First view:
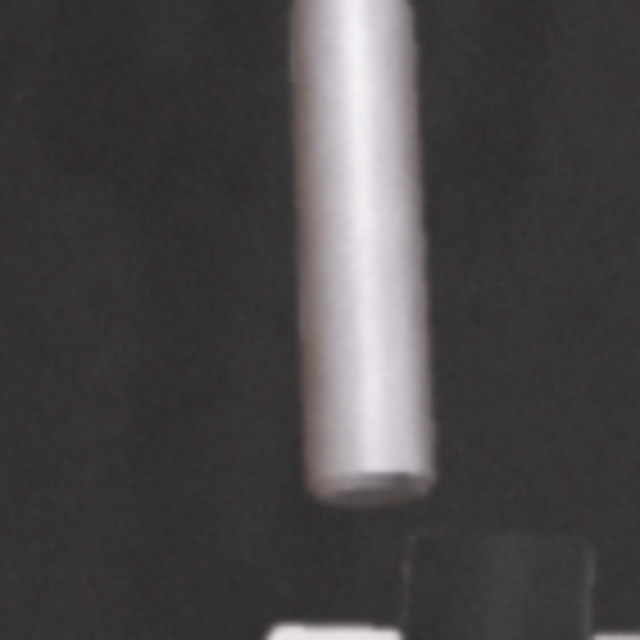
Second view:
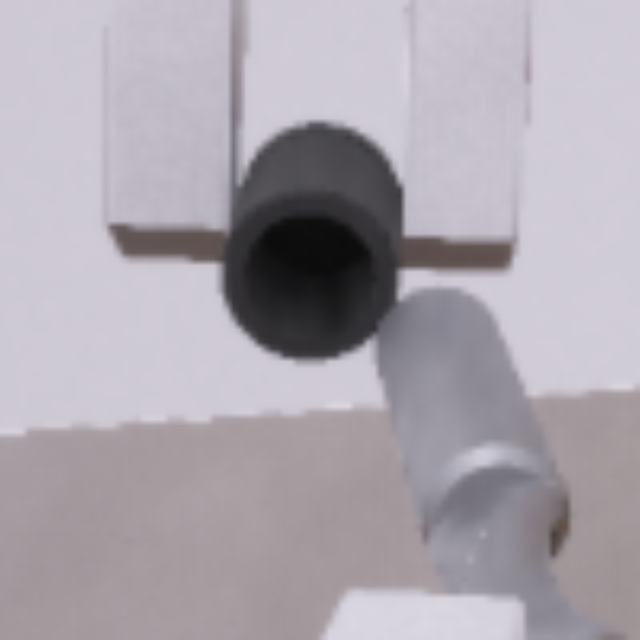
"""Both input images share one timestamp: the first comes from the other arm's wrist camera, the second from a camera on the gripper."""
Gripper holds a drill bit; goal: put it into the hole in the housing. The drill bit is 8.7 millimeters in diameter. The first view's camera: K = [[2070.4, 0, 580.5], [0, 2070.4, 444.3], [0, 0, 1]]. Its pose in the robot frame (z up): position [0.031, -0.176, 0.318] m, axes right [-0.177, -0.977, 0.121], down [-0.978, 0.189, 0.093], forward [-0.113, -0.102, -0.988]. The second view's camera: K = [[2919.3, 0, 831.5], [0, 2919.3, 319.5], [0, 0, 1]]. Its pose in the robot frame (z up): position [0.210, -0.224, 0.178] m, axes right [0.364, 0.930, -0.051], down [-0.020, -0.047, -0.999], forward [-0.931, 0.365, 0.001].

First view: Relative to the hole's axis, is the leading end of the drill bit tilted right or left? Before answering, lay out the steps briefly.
Leading end at [371, 497]
30 mm back along its center line: [353, 77]
If it were straight, that would be at [391, 72]
The difference has a component of 37.8 px left
At about 14.33 px/mm, that's 37.8 / 14.33 = 2.6 mm
Its back end leans asin(2.6 / 30) = 5° that way, so its leading end points right
=> right
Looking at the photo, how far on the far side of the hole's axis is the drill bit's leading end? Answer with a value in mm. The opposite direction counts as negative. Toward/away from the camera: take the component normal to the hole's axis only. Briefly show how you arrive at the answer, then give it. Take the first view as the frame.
The first view: leading end at [371, 497], hole at [499, 539]
The second view: leading end at [436, 344], hole at [310, 277]
Let g be the gap along the axis, d the offset away from the first view's camera, and s the offset to the right in the first view
s ≈ -8.6 mm
In the first view it looks 2.6 mm out along the axis: 0.99 g - 0.12 d = 2.6
In the second view it looks 3.3 mm out along the axis: 0.23 g + 0.96 d + 0.13 s = 3.3
Solving: g = 3.1 mm, d = 3.9 mm
=> 3.9
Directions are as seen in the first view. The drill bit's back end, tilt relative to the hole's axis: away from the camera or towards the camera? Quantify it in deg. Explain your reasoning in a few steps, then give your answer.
Leading end at [371, 497]
30 mm back along its center line: [353, 77]
If it were straight, that would be at [391, 72]
The difference has a component of 5.3 px away from the camera
At about 4.83 px/mm, that's 5.3 / 4.83 = 1.1 mm
Its back end leans asin(1.1 / 30) = 2° that way, so its leading end points towards the camera
=> away, 2 deg
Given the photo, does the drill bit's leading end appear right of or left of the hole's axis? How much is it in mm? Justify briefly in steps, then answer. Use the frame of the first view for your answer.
Leading end at [371, 497], hole at [499, 539]
Gap along the axis ≈ 3.0 mm
Pushed straight in, it lands at [369, 541]
Its miss has a component of 130.2 px left
Scale that way ≈ 15.07 px/mm
Offset = 130.2 / 15.07 = 8.6 mm
=> left, 8.6 mm
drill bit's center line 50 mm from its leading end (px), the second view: [529, 616]
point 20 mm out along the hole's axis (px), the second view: [299, 350]
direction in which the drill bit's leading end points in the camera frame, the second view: [-0.22, -0.28, 0.93]
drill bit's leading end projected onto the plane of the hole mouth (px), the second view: [436, 333]
